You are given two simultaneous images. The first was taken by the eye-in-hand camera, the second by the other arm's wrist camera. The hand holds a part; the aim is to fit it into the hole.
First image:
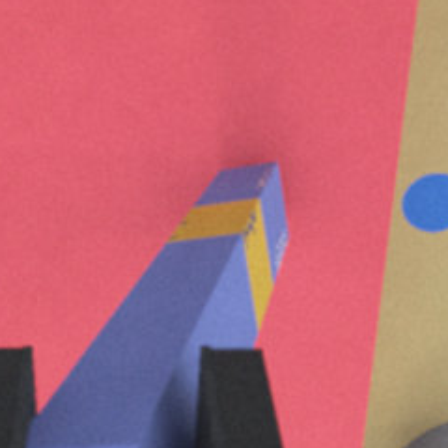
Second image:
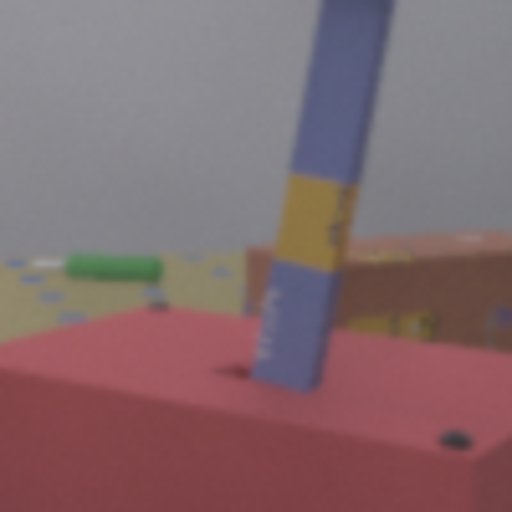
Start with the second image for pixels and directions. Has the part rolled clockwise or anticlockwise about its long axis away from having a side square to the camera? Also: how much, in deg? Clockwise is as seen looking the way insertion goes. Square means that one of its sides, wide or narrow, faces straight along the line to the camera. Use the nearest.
Can't tell exactly from this view: somewhere between 42.0° clockwise and 2.0° clockwise. A closer look or another angle would help.
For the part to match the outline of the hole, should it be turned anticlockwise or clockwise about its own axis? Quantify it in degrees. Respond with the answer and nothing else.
Clockwise, 12.1°
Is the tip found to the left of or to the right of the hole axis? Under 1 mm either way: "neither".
Right
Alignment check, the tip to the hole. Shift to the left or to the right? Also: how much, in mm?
Left, 7 mm
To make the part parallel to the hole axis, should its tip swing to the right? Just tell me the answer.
Yes
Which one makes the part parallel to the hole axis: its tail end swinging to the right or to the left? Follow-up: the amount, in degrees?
Left, 9.4°
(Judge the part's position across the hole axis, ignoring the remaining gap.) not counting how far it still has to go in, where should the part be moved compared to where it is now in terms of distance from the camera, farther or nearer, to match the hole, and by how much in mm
farther, 13 mm
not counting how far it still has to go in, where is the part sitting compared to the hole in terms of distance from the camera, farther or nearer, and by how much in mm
nearer, 13 mm
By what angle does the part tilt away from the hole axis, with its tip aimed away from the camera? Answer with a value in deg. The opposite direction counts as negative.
-0.9
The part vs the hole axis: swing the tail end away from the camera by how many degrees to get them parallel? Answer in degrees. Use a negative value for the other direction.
-0.9
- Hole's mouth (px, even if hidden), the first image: [201, 272]
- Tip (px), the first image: [254, 203]
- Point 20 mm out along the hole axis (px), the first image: [191, 333]
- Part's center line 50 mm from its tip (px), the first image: [197, 316]
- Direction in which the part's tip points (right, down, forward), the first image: [0.32, -0.31, 0.90]
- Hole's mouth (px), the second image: [250, 372]
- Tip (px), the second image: [285, 382]
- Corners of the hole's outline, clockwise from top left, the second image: [212, 372], [236, 363], [288, 372], [264, 381]
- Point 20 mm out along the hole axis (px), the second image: [251, 275]
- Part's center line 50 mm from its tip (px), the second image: [334, 129]
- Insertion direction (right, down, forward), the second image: [-0.01, 0.99, 0.12]
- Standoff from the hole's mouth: 1 mm
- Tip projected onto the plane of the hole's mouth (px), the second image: [285, 389]
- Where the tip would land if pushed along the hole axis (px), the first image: [254, 199]
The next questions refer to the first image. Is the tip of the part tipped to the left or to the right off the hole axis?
Right
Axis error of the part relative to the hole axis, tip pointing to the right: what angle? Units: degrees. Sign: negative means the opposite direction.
6.2
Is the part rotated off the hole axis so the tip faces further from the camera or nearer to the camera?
Further
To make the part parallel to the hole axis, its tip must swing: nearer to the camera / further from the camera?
Nearer
